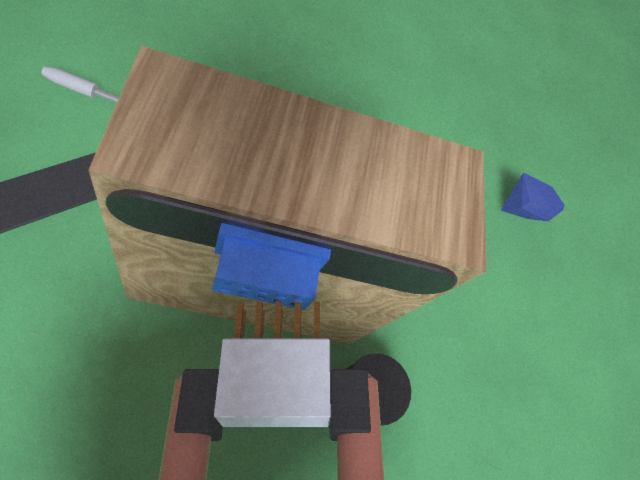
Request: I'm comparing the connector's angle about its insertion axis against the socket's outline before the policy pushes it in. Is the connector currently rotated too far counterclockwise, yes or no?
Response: Yes.

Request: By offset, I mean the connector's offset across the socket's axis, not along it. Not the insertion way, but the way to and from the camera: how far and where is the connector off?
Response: 3.8 mm too close to the camera

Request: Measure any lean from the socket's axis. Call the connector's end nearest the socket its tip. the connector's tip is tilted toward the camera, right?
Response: no

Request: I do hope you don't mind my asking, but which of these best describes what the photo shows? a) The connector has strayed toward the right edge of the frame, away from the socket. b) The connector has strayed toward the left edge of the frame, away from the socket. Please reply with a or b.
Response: a

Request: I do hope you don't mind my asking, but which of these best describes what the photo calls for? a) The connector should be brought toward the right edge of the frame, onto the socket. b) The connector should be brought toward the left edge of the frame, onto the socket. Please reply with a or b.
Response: b

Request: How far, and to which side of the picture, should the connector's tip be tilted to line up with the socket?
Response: 7° to the right
